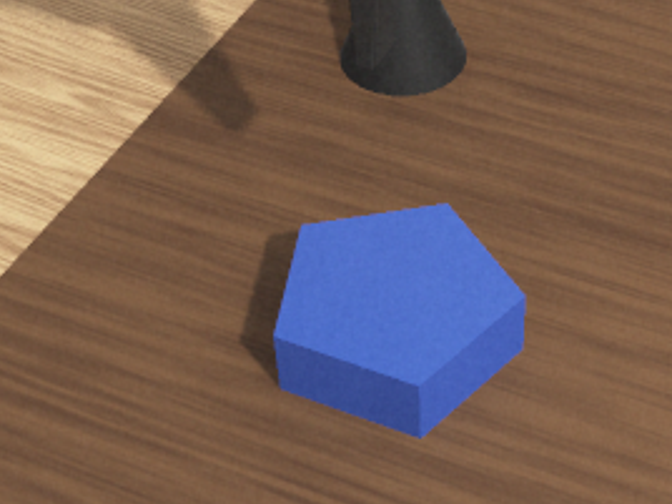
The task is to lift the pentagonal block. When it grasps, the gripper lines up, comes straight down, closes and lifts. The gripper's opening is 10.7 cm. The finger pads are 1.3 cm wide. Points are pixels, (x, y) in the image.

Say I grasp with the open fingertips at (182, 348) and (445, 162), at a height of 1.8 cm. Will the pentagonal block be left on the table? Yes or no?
Yes
